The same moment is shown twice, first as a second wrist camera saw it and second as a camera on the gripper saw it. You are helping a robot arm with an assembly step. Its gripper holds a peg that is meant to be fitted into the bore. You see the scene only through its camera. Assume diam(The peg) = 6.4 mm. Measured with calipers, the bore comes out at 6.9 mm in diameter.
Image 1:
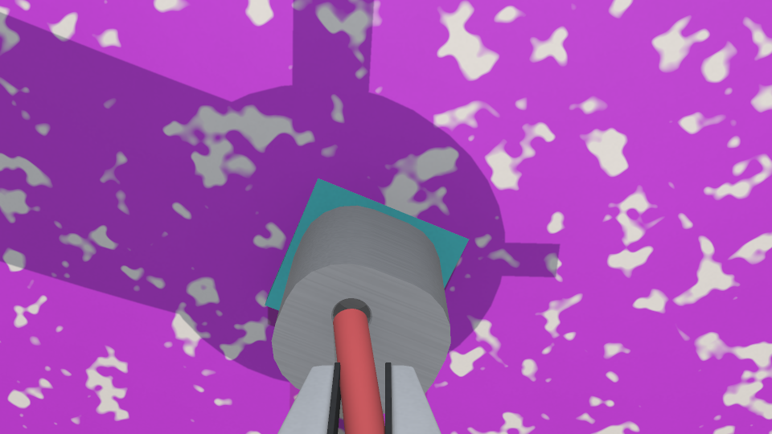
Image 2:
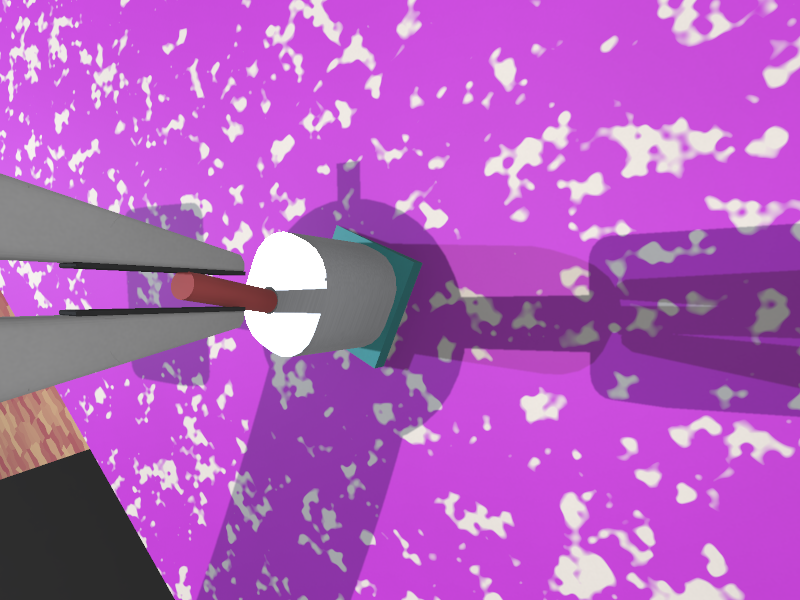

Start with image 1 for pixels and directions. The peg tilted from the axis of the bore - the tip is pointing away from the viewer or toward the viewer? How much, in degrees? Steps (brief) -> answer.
If it were straight, the peg would be seen about 29° from end-on
It's seen about 42° from end-on
Its back end leans 42 - 29 = 13° away from the viewer, so its tip points toward the viewer
Answer: toward, 13°
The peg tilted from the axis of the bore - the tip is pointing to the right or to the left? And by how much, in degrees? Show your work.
Tip at [350, 321]
20 mm back along its center line: [361, 404]
If it were straight, that would be at [344, 382]
The difference has a component of 18.6 px to the right
At about 6.21 px/mm, that's 18.6 / 6.21 = 3.0 mm
Its back end leans asin(3.0 / 20) = 9° that way, so its tip points to the left
Answer: left, 9°
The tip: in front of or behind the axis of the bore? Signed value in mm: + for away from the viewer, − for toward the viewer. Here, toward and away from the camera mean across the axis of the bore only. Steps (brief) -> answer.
Image 1: tip at [350, 321], bore at [351, 316]
Image 2: tip at [267, 301], bore at [268, 300]
Let g be the gap along the axis, d the offset away from image 1's camera, and s the offset to the right in image 1
s ≈ -0.2 mm
In image 1 it looks 1.0 mm out along the axis: 0.47 g + 0.88 d = 1.0
In image 2 it looks 0.4 mm out along the axis: 0.76 g - 0.65 d - 0.08 s = 0.4
Solving: g = 1.0 mm, d = 0.6 mm
Answer: 0.6
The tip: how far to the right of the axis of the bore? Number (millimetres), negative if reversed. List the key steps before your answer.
Tip at [350, 321], bore at [351, 316]
Gap along the axis ≈ 1.0 mm
Pushed straight in, it lands at [350, 319]
Its miss has a component of 0.9 px to the left
Scale that way ≈ 5.41 px/mm
Offset = 0.9 / 5.41 = 0.2 mm
Answer: -0.2
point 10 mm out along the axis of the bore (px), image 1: [349, 344]
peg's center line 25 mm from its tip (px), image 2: [198, 288]
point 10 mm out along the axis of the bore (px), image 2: [237, 300]
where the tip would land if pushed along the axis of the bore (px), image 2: [270, 301]
